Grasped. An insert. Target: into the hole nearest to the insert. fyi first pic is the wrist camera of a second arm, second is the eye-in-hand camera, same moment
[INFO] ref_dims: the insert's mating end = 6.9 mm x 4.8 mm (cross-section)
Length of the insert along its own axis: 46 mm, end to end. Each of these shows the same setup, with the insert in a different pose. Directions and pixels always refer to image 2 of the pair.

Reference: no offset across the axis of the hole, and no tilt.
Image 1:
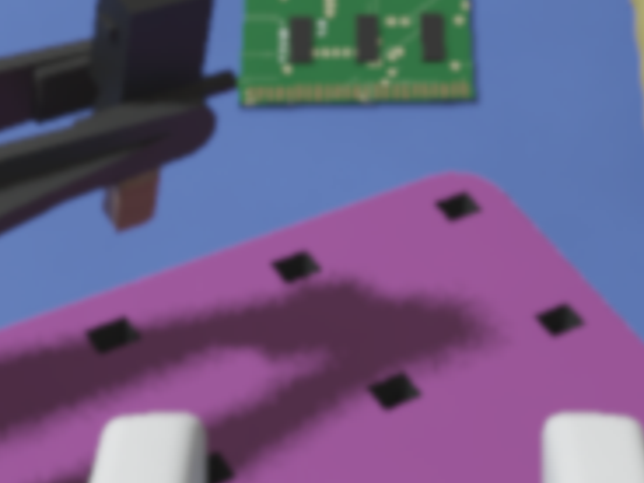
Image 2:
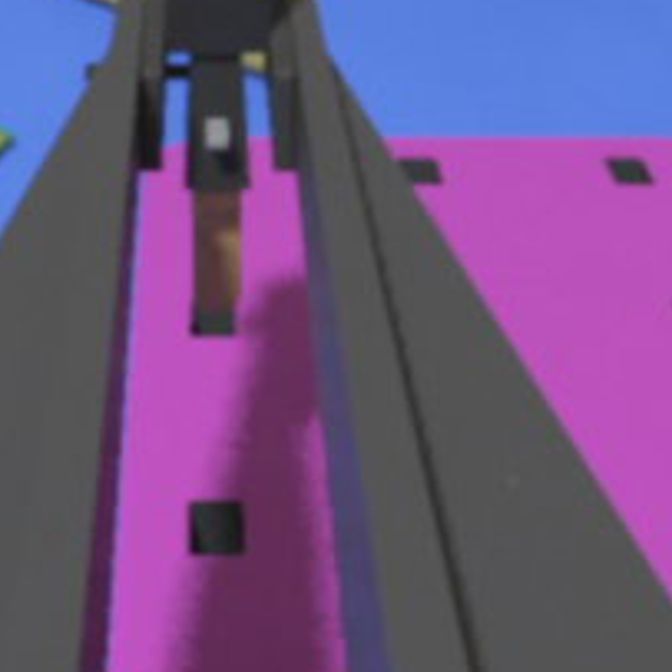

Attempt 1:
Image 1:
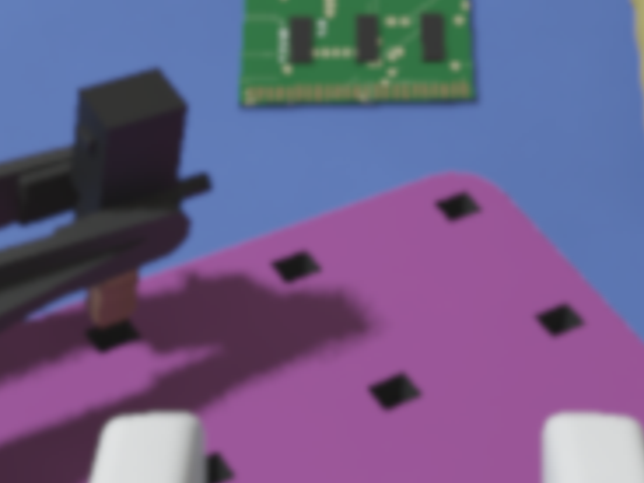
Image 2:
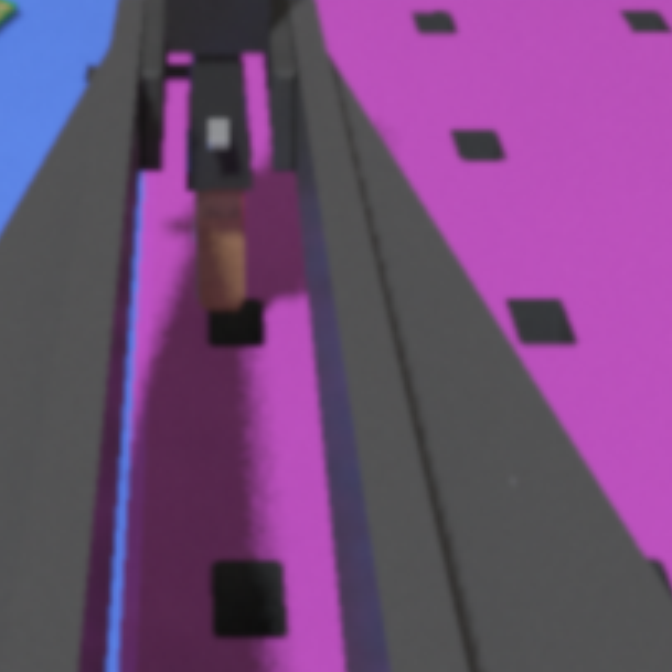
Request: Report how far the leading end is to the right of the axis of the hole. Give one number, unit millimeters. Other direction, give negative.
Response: -2
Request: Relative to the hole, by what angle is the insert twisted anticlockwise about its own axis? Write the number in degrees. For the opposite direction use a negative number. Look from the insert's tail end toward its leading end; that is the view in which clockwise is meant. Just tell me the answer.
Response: 0
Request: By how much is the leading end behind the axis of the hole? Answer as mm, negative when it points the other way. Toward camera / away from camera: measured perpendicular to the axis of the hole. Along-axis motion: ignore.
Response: 0
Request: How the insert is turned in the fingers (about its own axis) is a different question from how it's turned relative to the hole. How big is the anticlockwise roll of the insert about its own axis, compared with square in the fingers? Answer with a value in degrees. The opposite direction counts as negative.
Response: 0
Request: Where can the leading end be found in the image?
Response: (220, 294)
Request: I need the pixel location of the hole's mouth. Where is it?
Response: (236, 322)
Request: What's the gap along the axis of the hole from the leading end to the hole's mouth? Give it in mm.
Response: 3 mm

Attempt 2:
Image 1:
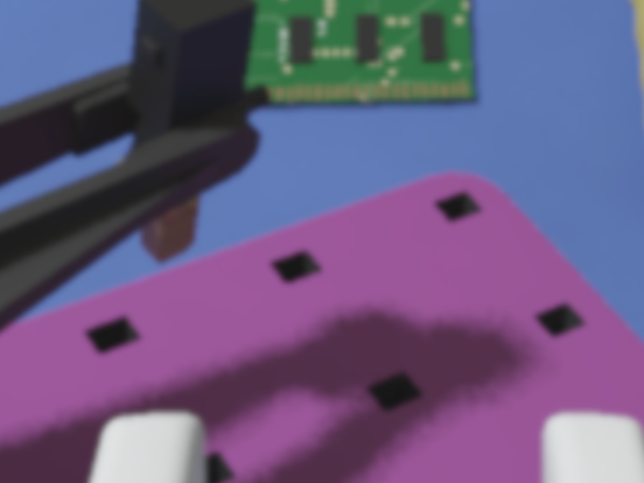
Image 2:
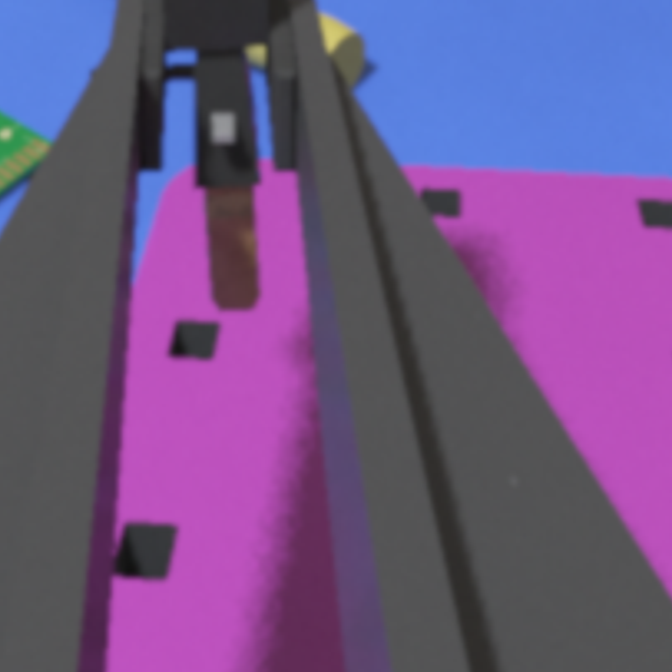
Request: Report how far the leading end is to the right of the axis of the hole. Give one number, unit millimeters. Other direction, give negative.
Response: 10
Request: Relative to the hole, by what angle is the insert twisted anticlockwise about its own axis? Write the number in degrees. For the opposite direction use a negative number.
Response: 8
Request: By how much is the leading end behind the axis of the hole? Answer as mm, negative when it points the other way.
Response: 0
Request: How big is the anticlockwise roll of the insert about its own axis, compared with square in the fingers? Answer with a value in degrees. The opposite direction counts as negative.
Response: 0
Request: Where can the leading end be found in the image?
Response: (236, 296)
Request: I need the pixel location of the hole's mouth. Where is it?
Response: (145, 550)
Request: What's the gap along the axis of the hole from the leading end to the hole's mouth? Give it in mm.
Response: 27 mm

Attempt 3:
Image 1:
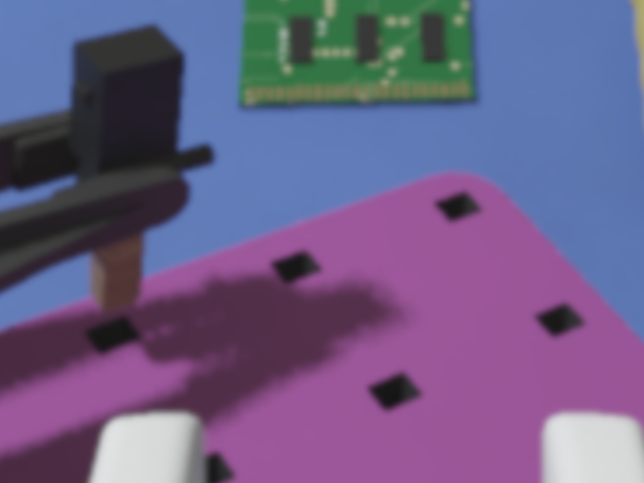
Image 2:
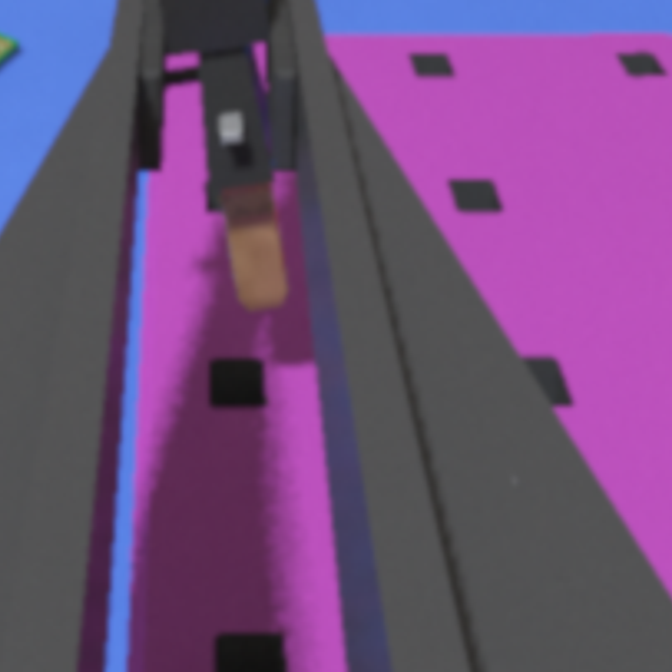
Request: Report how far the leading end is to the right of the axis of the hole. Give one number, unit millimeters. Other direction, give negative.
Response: 3
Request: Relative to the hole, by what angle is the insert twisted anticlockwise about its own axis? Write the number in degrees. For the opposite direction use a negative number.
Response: -1
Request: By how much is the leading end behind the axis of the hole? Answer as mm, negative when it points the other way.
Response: -2
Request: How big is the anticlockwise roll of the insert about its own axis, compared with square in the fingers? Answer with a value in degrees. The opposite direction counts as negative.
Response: 0
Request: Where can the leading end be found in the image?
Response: (264, 294)
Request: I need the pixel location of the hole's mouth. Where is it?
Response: (237, 383)
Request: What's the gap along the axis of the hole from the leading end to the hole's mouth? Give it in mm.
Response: 11 mm

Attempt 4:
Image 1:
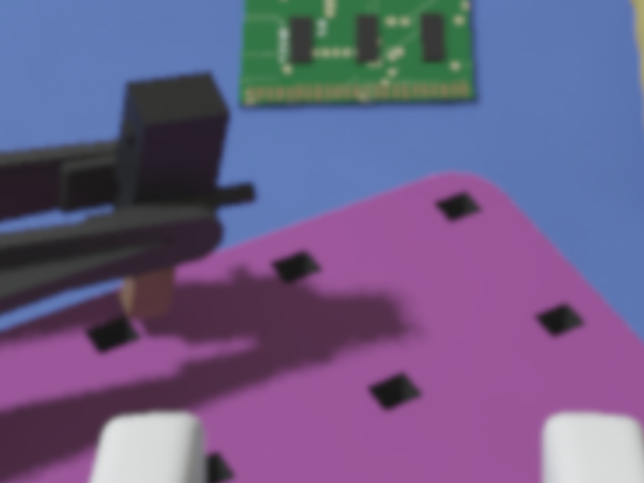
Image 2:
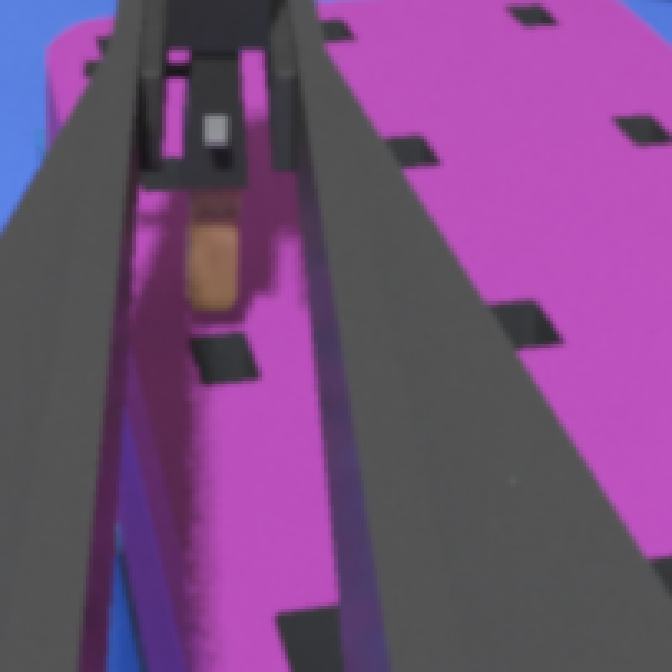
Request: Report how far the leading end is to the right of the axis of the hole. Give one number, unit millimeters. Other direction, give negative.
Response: -1
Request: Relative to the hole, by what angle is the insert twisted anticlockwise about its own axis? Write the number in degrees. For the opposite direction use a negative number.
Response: -11
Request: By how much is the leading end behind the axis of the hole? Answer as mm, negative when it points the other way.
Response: 5
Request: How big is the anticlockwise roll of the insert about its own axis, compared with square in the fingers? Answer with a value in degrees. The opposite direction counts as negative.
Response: 0
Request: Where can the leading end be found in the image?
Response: (211, 295)
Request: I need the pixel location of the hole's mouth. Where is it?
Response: (224, 358)
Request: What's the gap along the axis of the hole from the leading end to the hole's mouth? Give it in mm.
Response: 3 mm

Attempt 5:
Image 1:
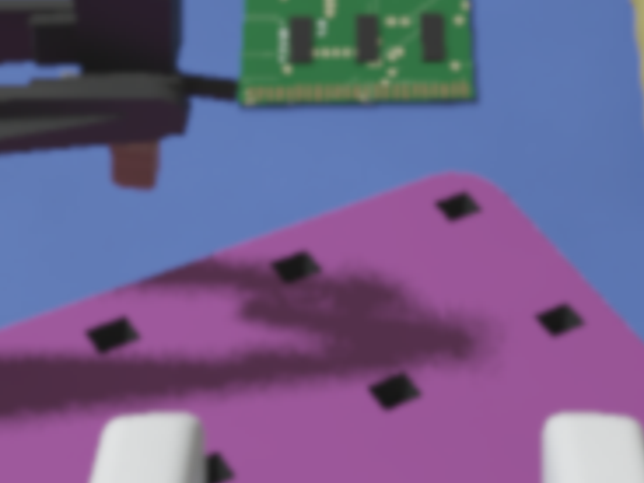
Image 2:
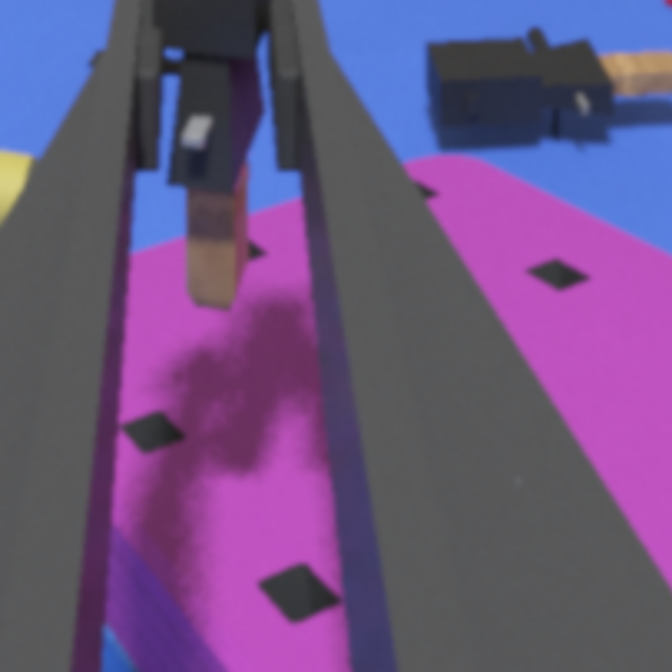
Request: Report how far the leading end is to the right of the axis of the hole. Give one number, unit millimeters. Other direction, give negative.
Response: -4
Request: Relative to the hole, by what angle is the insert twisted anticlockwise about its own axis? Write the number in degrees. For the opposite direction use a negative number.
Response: -39
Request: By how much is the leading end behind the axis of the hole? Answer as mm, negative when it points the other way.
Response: 1
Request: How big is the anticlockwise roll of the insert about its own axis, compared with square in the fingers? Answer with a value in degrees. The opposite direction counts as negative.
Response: -13
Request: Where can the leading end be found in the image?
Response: (217, 294)
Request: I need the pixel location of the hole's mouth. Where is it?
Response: (298, 592)
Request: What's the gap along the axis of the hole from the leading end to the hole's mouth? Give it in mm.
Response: 30 mm
